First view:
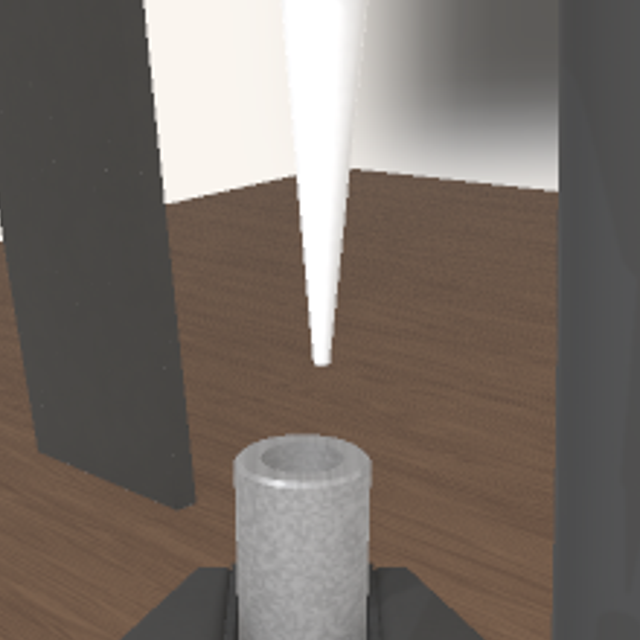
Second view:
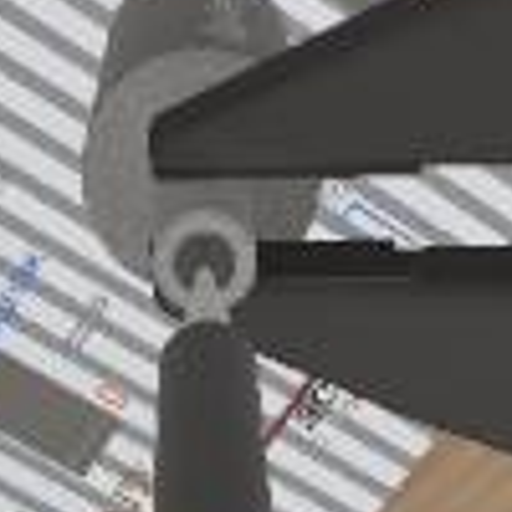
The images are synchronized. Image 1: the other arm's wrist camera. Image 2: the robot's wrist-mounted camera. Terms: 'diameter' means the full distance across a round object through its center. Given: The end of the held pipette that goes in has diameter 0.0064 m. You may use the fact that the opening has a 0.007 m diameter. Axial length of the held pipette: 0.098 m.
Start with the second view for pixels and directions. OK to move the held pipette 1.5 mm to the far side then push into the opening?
Yes. It's already straight, so go ahead.
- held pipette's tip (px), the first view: [321, 362]
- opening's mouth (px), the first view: [302, 457]
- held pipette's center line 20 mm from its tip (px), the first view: [323, 99]
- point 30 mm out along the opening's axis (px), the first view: [302, 73]
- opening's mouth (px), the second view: [204, 263]
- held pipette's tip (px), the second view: [204, 272]
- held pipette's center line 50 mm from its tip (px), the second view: [210, 461]
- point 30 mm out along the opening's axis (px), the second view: [207, 358]
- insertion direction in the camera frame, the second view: [-0.01, -0.49, 0.87]
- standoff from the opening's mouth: 8.2 mm
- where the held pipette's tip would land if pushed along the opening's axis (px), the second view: [204, 249]
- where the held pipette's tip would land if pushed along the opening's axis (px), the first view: [320, 457]
